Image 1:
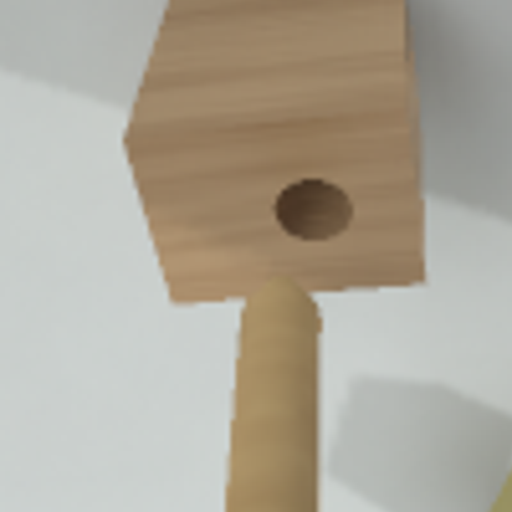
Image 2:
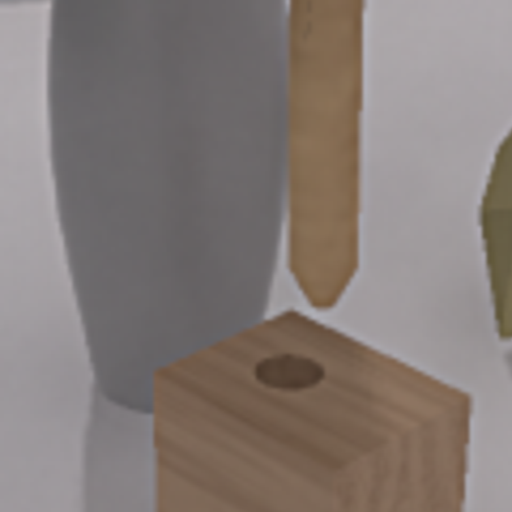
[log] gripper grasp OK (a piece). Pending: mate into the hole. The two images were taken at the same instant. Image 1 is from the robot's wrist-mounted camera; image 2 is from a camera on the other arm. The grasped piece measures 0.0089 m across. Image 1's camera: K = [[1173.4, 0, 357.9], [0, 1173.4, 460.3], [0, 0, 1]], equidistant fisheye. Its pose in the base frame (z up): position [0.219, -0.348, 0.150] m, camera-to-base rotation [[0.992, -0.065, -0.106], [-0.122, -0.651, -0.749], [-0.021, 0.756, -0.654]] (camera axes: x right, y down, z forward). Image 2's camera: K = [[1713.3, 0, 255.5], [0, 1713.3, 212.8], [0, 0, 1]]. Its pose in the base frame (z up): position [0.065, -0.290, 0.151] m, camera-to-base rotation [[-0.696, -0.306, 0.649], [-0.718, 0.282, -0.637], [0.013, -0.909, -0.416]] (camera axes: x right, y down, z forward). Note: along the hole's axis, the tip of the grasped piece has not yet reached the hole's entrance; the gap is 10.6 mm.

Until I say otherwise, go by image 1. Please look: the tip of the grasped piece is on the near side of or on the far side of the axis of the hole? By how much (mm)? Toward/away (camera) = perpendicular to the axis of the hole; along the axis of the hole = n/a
far side, 3.1 mm
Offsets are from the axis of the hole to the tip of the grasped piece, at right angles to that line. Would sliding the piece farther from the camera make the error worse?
Yes
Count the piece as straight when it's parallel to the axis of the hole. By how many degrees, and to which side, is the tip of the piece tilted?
2° to the left
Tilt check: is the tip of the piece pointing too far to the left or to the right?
left
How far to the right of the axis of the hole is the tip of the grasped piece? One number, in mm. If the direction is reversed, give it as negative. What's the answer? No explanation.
-2.8
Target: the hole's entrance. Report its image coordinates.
(313, 210)
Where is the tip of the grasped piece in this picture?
(282, 286)
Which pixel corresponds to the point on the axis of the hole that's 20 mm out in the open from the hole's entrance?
(304, 324)
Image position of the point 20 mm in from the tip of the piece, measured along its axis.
(276, 415)
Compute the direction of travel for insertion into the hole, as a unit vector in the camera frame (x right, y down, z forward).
[0.02, -0.76, 0.65]
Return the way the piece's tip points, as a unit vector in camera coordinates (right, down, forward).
[-0.01, -0.76, 0.65]
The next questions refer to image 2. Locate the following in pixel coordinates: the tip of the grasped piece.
(322, 303)
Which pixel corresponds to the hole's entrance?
(289, 372)
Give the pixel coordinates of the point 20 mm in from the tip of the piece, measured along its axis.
(324, 157)
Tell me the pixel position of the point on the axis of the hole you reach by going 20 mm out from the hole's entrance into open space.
(292, 234)
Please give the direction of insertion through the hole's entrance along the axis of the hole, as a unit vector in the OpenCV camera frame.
[-0.01, 0.91, 0.42]
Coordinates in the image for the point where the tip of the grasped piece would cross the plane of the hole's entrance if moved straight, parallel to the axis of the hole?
(320, 375)
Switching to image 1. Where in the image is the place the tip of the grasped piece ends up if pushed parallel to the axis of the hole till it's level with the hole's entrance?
(288, 228)
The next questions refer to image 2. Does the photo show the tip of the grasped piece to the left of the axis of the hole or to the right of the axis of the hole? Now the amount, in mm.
right, 4.1 mm
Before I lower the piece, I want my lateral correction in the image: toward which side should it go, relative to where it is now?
The left.
